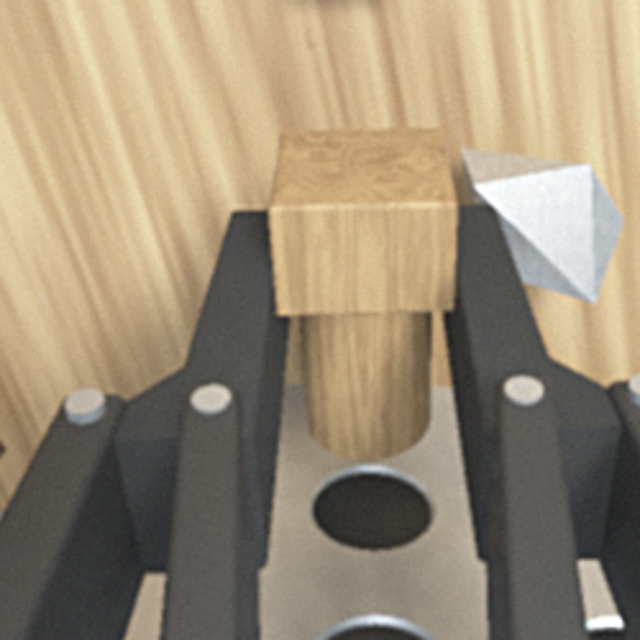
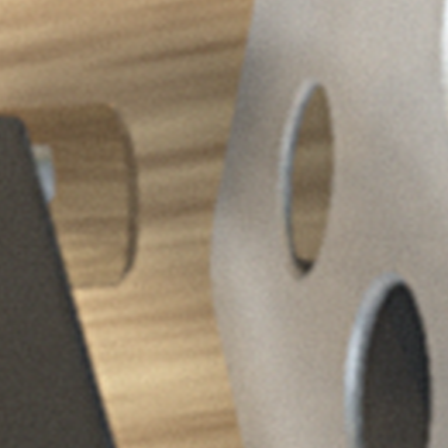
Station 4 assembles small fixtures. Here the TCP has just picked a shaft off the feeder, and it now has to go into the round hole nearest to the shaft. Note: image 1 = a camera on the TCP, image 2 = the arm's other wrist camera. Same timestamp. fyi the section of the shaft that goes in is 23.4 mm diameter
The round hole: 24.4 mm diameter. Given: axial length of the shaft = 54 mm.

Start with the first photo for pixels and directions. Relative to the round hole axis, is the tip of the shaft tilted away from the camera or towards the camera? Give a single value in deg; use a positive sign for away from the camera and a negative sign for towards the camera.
6.2
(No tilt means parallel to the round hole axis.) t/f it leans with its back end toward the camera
true
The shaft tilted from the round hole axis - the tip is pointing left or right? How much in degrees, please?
right, 3.2°
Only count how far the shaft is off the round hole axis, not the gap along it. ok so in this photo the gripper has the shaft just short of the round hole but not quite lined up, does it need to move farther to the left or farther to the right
farther to the right
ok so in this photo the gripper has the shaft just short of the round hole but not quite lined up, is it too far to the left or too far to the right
too far to the left
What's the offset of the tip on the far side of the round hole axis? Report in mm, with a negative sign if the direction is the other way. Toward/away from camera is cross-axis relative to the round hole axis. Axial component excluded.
-4
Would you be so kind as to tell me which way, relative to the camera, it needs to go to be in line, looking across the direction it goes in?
Away from the camera
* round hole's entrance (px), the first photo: [372, 505]
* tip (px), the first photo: [368, 423]
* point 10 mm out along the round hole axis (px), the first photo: [374, 466]
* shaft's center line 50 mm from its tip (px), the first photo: [362, 187]
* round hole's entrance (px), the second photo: [303, 179]
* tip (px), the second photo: [123, 194]
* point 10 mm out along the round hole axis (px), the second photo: [224, 174]
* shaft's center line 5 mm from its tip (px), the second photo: [84, 196]
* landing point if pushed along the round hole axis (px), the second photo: [306, 205]
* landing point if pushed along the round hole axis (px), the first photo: [364, 517]
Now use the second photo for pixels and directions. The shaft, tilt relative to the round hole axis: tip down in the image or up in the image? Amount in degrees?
up, 6.2°
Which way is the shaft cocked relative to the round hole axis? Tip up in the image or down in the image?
up
